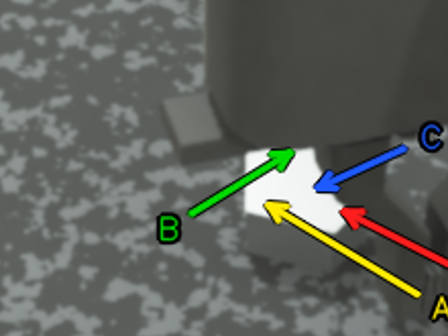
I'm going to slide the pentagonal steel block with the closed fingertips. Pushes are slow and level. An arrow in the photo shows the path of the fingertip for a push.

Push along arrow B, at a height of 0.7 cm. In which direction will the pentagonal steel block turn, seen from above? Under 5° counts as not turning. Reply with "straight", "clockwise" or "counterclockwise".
clockwise
